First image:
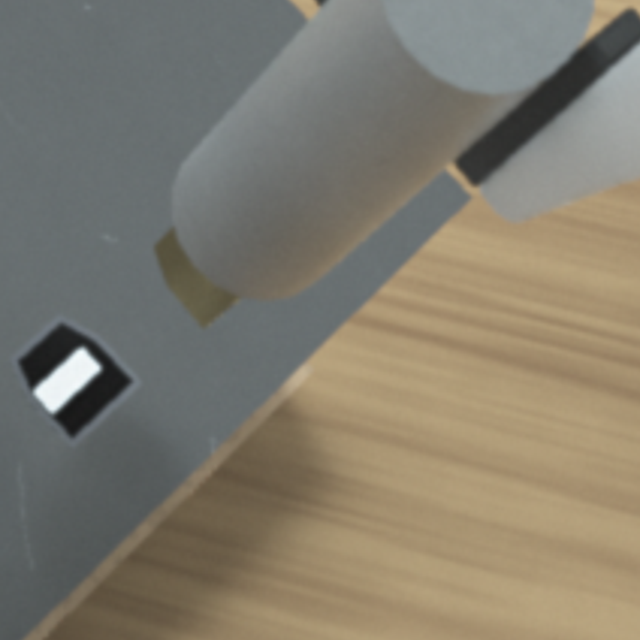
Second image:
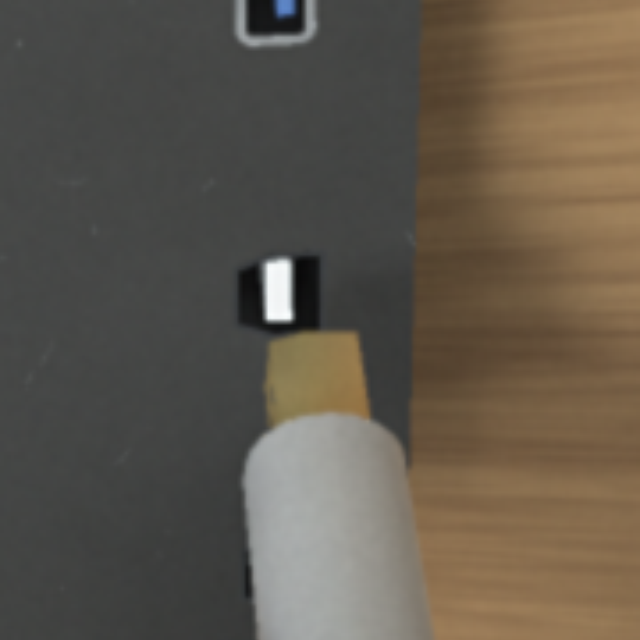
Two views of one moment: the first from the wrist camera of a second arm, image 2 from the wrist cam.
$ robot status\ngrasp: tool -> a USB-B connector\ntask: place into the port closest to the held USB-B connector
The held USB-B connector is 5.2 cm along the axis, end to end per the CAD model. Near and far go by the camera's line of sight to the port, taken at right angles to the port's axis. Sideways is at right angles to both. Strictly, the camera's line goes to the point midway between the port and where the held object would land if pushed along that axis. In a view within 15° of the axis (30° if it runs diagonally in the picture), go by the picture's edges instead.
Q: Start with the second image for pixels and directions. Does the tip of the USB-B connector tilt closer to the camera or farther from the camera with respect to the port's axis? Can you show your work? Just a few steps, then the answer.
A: If it were straight, the USB-B connector would be seen about 35° from end-on
It's seen about 46° from end-on
Its rear end leans 46 - 35 = 11° farther from the camera, so its tip points closer to the camera
=> closer

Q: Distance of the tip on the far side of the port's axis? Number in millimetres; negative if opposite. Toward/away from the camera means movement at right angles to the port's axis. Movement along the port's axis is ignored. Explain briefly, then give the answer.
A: The second image: tip at (309, 363), port at (279, 295)
The first image: tip at (208, 264), port at (71, 376)
Let g be the gap along the axis, d the offset away from the second image's camera, and s the offset to the right in the second image
s ≈ 1.7 mm
In the second image it looks 6.1 mm out along the axis: 0.54 g + 0.84 d - 0.01 s = 6.1
In the first image it looks 13.5 mm out along the axis: 0.57 g - 0.82 d + 0.08 s = 13.5
Solving: g = 17.6 mm, d = -4.0 mm
=> -4.0
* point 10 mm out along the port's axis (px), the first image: (122, 324)
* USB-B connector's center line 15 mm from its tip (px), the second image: (326, 497)
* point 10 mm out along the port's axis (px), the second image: (288, 355)
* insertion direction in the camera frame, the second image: [0.00, -0.51, 0.86]
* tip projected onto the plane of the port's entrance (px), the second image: (291, 255)
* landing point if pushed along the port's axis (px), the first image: (112, 357)
